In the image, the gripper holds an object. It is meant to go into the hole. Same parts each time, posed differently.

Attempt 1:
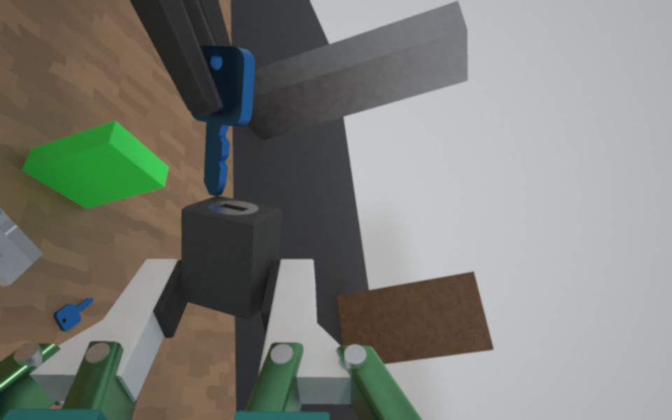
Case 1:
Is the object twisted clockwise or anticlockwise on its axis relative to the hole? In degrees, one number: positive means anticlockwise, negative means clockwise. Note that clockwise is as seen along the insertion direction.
-13
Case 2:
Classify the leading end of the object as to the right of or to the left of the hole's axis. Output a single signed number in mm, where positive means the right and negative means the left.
-4.8
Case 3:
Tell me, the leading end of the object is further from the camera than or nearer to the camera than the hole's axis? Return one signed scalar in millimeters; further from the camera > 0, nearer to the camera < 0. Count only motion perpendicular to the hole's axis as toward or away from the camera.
7.2
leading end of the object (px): [215, 194]

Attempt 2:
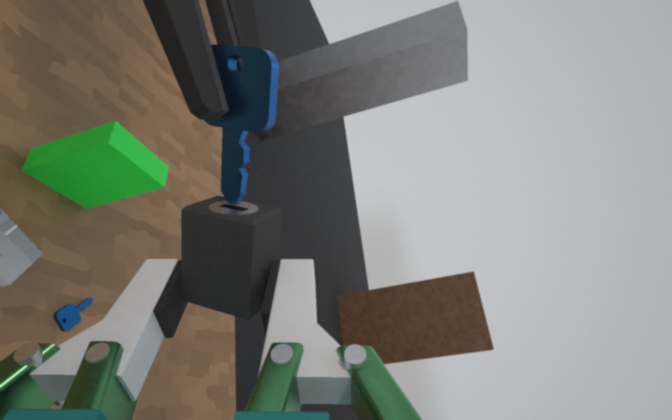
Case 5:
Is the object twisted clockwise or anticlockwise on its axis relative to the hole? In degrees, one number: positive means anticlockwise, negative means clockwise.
0
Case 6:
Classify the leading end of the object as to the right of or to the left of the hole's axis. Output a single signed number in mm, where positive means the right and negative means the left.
0.1
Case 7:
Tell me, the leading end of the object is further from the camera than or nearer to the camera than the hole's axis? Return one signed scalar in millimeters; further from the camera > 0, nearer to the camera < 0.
0.0
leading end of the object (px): [234, 203]

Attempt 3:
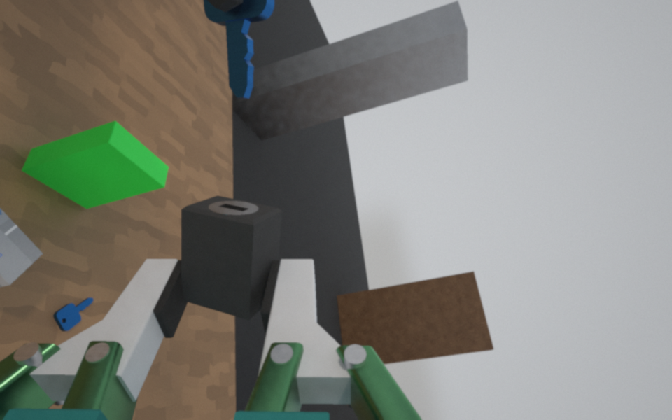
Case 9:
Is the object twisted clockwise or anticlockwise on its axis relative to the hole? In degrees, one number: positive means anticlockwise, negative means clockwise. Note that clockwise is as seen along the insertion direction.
-3
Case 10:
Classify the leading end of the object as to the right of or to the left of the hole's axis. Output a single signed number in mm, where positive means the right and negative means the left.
1.3
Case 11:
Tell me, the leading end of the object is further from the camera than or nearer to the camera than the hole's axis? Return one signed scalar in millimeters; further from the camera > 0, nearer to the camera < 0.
10.4
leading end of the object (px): [243, 98]

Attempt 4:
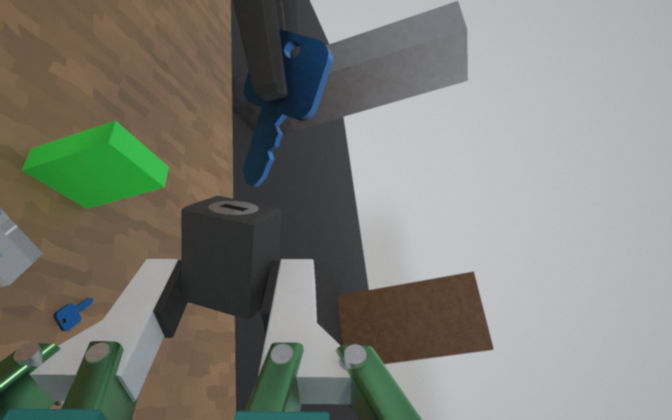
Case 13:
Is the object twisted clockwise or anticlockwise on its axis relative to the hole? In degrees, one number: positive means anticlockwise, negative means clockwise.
0
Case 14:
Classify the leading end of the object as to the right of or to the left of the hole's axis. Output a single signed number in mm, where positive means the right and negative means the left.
4.4
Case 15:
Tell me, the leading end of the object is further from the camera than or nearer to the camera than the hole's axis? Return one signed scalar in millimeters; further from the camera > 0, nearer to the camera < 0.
-2.3
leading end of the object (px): [252, 185]

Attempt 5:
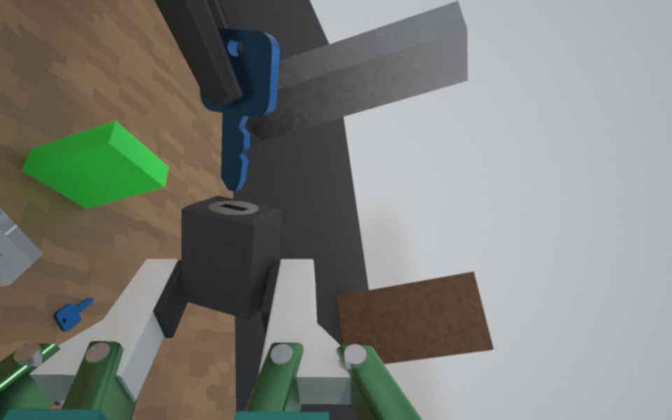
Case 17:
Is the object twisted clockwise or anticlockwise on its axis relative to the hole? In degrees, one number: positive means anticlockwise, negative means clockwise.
0
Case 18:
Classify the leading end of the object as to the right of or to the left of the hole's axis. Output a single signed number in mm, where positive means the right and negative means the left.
0.0
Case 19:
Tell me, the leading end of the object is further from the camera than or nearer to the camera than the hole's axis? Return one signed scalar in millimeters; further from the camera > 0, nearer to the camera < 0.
0.0
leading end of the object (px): [234, 190]
